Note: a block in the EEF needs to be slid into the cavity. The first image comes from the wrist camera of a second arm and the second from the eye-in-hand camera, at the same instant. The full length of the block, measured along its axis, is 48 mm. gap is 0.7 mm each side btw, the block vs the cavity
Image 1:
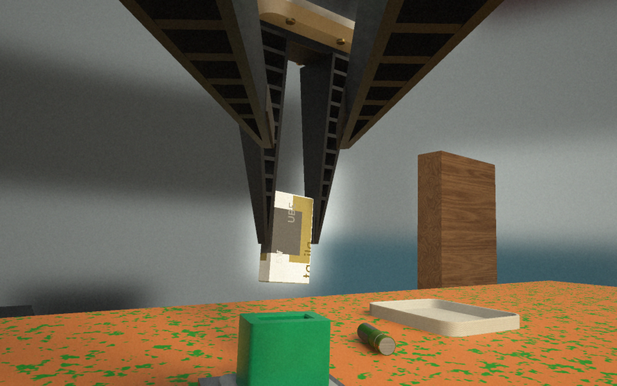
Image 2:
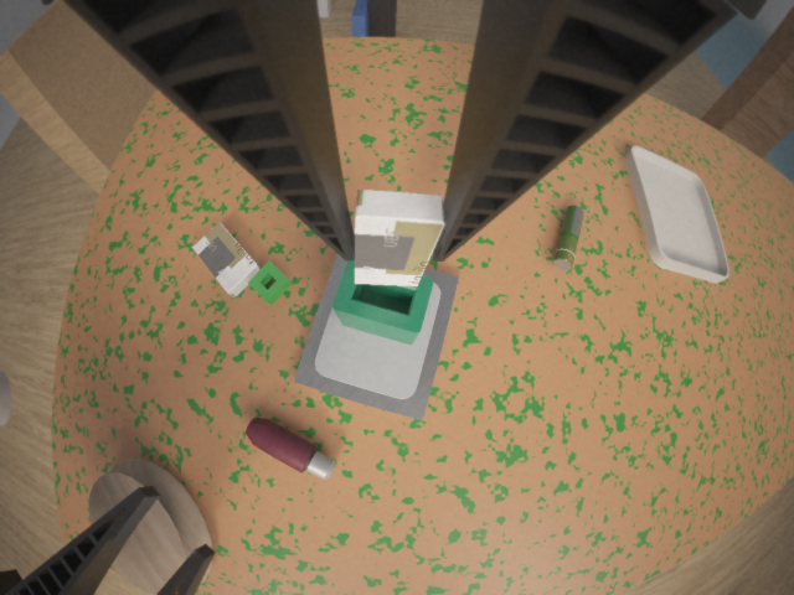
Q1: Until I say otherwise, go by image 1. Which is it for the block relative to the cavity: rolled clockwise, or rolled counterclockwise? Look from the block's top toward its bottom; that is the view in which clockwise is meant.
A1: counterclockwise

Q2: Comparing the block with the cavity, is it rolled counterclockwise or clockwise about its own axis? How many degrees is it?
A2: counterclockwise, 15°

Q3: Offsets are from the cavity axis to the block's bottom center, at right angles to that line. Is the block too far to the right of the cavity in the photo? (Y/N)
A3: N

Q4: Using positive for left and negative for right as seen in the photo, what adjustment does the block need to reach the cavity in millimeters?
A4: -1.0 mm

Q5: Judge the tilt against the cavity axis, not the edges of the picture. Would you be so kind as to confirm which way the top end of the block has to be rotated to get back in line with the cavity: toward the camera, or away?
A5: Toward

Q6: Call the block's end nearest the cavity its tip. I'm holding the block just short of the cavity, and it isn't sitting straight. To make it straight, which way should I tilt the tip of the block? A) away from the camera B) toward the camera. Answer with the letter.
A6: A

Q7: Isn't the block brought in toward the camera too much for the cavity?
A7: No

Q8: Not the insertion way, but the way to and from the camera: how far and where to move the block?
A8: 3.3 mm closer to the camera
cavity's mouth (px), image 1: (284, 316)
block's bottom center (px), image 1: (283, 283)
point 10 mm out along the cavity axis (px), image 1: (285, 297)
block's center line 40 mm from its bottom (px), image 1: (288, 209)
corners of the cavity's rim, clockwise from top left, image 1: (256, 315), (304, 313), (312, 318), (262, 320)
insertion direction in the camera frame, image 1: [-0.04, 0.99, -0.12]
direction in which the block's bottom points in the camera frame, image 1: [-0.06, 0.98, -0.21]
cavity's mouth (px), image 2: (383, 293)
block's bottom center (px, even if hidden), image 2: (386, 273)
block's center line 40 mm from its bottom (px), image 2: (397, 219)
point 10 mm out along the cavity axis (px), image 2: (383, 286)
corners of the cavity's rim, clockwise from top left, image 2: (359, 274), (414, 289), (408, 313), (351, 297)
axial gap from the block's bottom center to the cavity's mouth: 16.8 mm
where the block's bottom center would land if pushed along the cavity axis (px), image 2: (385, 286)
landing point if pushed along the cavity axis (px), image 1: (282, 315)

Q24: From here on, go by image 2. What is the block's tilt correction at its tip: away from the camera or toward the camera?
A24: The tip needs 4° away from the camera.

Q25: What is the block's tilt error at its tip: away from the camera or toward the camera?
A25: The tip is off by 4° toward the camera.
